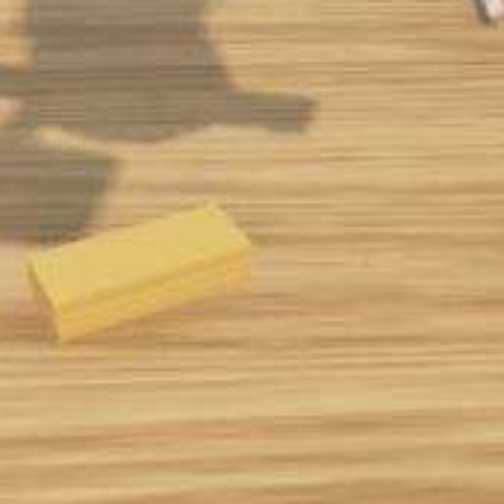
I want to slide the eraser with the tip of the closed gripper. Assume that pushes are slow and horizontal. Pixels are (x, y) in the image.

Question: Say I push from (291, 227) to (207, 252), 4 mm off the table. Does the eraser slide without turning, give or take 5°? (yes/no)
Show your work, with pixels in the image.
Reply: In the image, it goes mostly left.
The center of mass is at (141, 268). Projected to the push's height, it's at (142, 272).
The push's line passes through the center of mass.
Pushing left, through the center of mass, slides it with almost no turn.
Answer: yes
